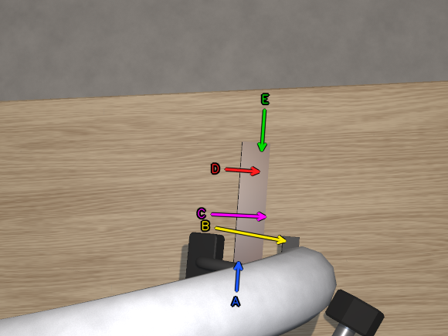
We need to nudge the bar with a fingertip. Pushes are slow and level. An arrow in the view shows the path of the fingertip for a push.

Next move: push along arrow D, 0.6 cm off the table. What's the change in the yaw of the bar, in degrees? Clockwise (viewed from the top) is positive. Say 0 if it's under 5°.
15
